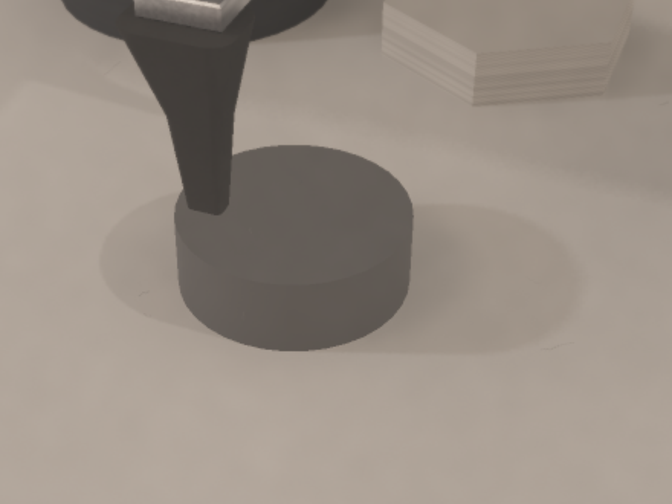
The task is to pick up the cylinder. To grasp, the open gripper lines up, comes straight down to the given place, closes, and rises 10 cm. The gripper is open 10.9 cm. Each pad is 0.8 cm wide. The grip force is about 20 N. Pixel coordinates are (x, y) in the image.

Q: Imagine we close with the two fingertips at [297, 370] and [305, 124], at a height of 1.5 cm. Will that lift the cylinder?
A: Yes.
